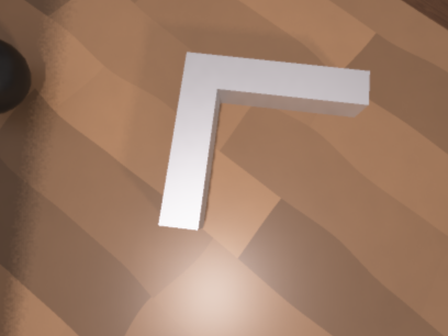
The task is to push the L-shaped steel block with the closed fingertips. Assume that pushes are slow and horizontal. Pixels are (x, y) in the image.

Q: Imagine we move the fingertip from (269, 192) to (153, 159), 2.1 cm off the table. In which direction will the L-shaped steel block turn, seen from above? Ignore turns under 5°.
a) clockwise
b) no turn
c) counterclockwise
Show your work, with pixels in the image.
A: In the image, it goes mostly left.
The center of mass is at (240, 115).
The push's line passes below the center of mass.
Pushing left, below the center of mass, turns it clockwise.
Answer: a
